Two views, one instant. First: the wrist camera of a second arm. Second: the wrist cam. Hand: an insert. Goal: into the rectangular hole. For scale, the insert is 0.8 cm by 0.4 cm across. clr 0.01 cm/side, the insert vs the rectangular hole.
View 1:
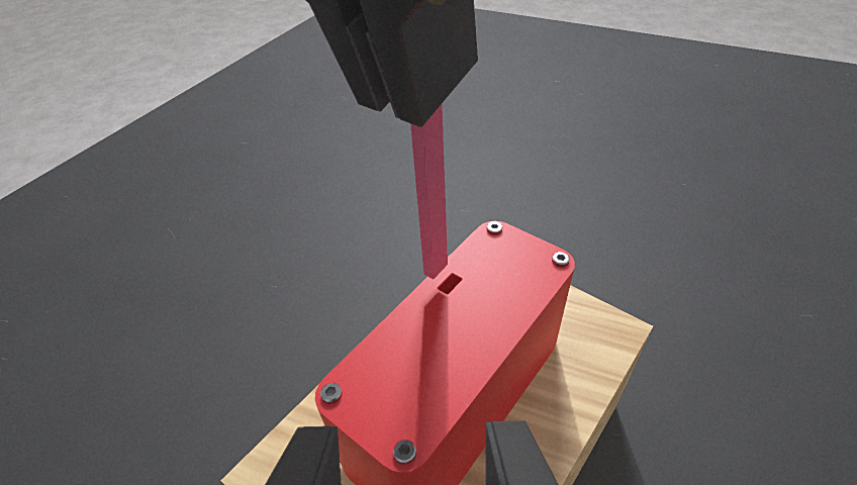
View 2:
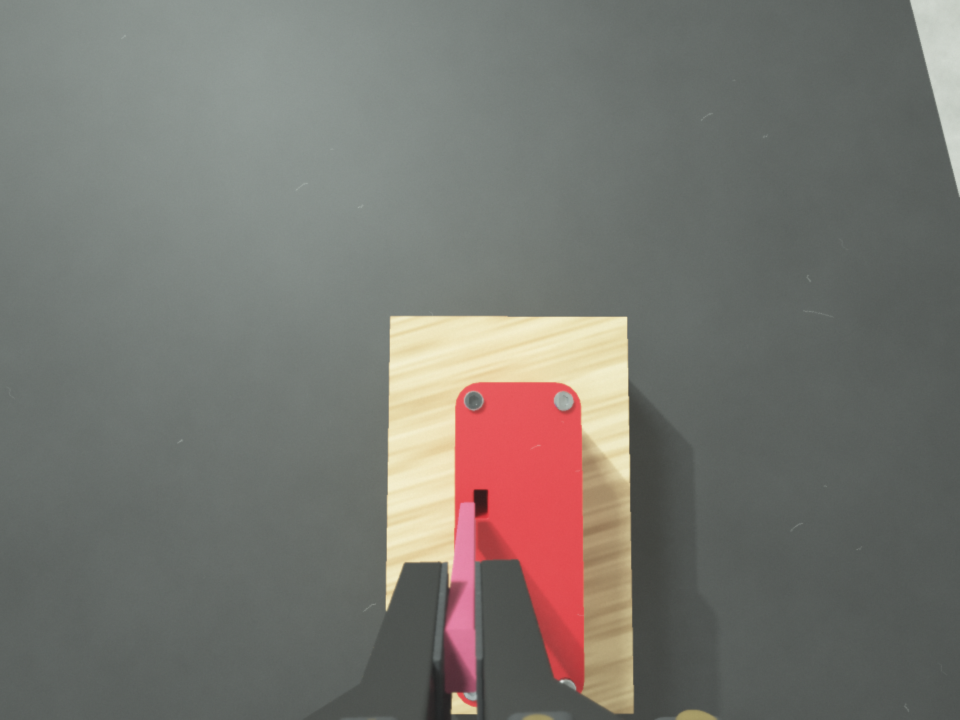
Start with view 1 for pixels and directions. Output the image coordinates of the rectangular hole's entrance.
[449, 283]

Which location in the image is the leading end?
[435, 269]

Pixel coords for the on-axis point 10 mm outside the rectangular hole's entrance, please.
[449, 262]

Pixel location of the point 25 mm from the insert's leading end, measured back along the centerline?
[432, 210]

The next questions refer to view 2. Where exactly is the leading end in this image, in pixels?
[467, 517]

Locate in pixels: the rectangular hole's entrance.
[481, 504]

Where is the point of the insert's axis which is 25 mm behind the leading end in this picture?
[466, 541]

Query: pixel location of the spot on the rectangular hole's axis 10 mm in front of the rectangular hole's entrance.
[481, 510]

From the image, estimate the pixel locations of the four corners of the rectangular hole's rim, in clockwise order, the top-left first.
[473, 489], [488, 489], [488, 518], [473, 518]

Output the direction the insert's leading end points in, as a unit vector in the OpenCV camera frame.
[-0.01, 0.06, 1.00]

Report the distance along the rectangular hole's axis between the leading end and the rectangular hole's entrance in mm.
7 mm

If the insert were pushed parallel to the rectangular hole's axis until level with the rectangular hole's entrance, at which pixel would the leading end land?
[468, 512]

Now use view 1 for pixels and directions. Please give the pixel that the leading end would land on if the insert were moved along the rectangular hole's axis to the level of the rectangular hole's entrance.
[436, 282]

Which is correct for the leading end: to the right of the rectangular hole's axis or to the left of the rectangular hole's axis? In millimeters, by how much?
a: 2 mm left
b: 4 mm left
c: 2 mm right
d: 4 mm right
b

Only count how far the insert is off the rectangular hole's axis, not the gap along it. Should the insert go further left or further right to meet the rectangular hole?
right

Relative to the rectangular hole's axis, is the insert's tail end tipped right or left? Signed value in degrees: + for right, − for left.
0

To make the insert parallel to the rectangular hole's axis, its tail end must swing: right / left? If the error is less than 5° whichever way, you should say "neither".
neither

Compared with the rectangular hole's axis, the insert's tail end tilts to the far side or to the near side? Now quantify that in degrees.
1° to the near side

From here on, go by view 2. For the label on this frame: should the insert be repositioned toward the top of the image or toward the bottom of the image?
Top
